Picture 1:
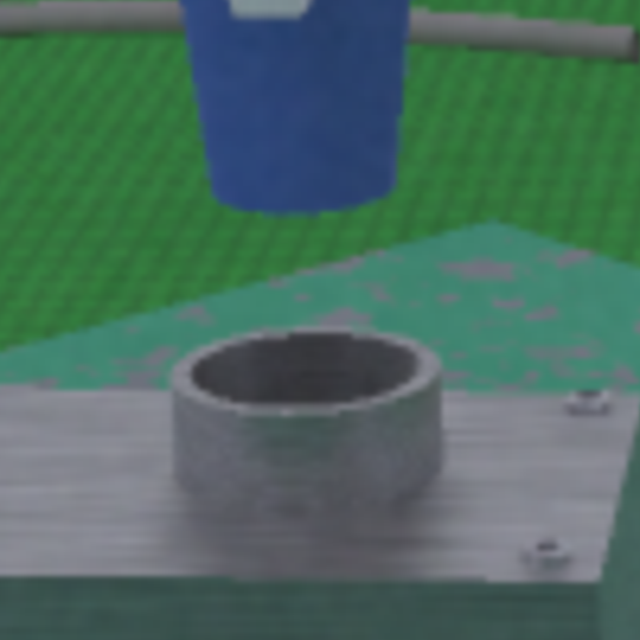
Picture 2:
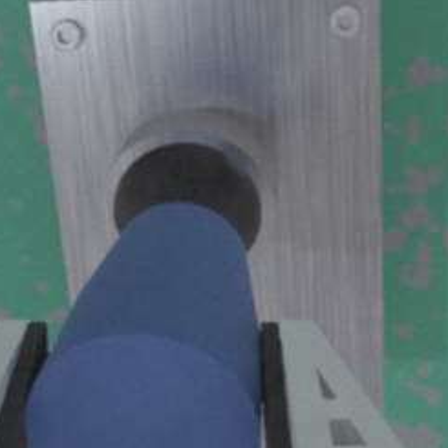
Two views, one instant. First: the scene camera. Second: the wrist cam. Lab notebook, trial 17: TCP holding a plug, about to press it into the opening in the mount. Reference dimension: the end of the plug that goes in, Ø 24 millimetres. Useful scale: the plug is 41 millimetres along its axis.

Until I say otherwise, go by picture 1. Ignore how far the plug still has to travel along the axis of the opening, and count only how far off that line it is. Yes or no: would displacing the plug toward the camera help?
No
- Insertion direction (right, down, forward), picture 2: [0.07, -0.36, 0.93]
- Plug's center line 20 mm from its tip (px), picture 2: (164, 335)
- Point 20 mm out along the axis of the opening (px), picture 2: (173, 268)
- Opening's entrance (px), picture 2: (187, 212)
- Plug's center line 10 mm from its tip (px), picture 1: (299, 94)
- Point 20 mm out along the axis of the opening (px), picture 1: (298, 185)
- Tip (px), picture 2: (181, 263)
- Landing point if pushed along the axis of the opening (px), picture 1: (311, 372)
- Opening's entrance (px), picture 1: (305, 369)
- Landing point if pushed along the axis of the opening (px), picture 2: (193, 208)
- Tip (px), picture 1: (303, 187)
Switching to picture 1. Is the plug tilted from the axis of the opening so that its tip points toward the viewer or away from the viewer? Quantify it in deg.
0°
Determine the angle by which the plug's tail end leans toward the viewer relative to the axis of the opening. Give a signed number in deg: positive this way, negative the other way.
0
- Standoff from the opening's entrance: 20.1 mm
